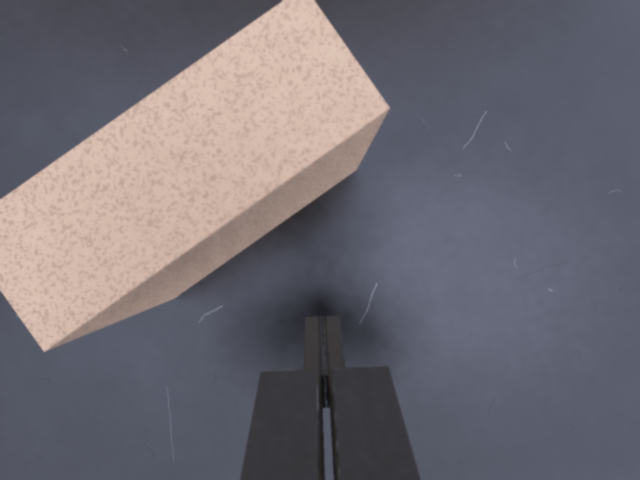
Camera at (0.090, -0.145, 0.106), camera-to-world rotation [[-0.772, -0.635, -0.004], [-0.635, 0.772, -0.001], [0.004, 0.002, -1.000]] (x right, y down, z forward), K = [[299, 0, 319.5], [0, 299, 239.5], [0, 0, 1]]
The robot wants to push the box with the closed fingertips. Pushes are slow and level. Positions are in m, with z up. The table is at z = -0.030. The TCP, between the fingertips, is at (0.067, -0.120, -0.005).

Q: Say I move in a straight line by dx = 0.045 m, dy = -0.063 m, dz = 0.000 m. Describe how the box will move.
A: It slides, and turns counterclockwise by about 25° (seen from above).

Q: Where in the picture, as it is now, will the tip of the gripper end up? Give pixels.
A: (336, 121)

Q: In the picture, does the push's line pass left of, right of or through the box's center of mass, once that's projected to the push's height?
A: Right of it
